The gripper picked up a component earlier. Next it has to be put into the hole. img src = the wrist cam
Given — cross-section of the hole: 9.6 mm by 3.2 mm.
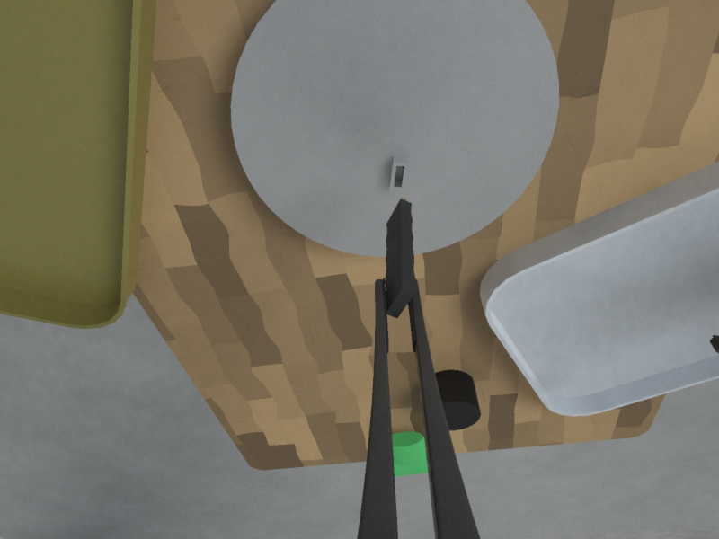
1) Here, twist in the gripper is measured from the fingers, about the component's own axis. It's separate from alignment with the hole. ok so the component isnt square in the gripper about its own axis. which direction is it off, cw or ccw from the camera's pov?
cw
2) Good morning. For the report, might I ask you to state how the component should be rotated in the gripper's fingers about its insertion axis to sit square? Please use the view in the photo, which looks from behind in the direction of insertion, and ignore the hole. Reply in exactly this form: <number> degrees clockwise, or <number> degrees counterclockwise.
26 degrees counterclockwise
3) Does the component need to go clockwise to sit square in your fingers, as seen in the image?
No
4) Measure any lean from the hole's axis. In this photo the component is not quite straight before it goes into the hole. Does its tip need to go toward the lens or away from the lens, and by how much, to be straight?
Toward the lens, 5°
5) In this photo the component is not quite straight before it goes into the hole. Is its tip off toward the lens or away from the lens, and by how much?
Away from the lens, 5°
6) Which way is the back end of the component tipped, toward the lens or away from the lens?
Toward the lens
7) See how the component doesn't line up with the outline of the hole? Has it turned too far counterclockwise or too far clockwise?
clockwise
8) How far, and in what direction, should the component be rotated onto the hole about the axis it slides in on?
20 degrees counterclockwise
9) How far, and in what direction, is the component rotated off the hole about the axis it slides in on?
20 degrees clockwise
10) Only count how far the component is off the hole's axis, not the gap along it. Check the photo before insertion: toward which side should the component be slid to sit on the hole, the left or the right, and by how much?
The right, 1.6 mm
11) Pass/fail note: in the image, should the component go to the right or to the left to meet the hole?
To the right
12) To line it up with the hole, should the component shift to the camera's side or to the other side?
the other side
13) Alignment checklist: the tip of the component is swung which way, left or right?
right
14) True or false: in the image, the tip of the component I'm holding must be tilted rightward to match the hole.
False
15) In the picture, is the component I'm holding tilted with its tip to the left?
No
